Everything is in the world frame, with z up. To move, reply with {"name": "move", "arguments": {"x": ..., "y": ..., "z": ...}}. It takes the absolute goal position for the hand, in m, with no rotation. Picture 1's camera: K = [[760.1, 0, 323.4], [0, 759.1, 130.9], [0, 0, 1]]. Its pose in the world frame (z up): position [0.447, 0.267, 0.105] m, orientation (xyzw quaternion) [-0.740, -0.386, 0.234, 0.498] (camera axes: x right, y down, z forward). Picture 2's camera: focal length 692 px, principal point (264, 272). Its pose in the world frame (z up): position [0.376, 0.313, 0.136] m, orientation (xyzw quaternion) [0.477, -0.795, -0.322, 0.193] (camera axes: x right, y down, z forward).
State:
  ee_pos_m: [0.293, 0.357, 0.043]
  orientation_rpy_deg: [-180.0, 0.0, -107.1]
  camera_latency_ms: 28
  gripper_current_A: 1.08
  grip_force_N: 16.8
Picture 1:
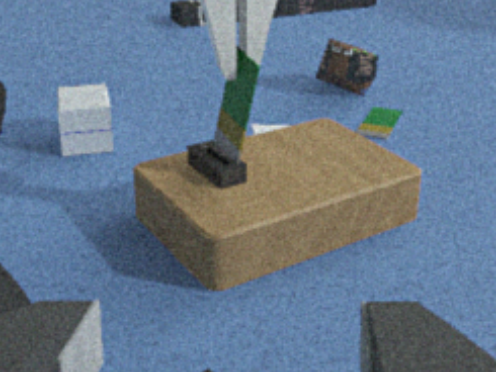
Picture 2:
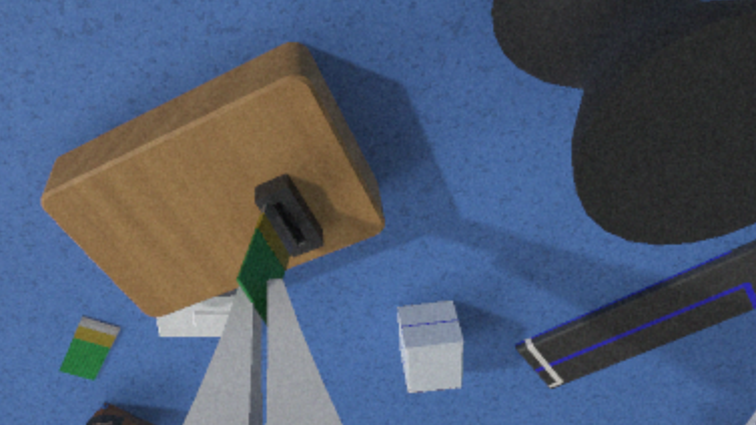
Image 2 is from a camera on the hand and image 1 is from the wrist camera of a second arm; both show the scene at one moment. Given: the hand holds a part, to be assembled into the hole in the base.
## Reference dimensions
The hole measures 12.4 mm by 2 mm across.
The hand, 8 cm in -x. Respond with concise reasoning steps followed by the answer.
Now at [0.293, 0.357, 0.043]
Move by [-0.080, 0.000, 0.000]
x: 0.293 - 0.080 = 0.213
y: 0.357 + 0.000 = 0.357
z: 0.043 + 0.000 = 0.043
Answer: {"name": "move", "arguments": {"x": 0.213, "y": 0.357, "z": 0.043}}
